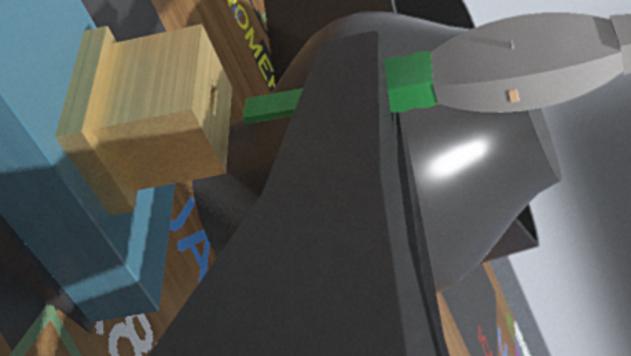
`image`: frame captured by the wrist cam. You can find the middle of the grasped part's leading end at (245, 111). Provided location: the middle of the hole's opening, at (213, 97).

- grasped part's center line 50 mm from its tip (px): (564, 54)
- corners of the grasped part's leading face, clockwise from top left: (245, 98), (248, 104), (245, 124), (242, 118)
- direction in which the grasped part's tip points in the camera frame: [-0.96, 0.19, 0.20]
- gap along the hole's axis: 2 mm
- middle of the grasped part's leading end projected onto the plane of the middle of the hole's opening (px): (236, 113)
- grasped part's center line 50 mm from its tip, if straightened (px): (561, 47)

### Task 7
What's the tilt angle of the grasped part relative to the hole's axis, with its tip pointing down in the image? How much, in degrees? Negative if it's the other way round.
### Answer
-1

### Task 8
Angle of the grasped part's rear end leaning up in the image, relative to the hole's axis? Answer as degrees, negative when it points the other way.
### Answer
-1

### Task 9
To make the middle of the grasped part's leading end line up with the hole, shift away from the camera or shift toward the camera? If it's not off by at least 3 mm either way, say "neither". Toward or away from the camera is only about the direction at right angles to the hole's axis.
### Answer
toward

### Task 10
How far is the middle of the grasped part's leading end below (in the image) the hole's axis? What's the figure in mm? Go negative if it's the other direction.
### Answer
3

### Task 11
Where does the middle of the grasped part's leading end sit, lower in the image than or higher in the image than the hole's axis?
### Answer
lower

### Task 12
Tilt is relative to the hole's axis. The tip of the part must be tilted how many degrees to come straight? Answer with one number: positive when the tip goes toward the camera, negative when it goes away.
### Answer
+3°

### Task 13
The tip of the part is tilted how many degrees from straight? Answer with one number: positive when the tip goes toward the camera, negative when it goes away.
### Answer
-3°
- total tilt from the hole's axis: 4°
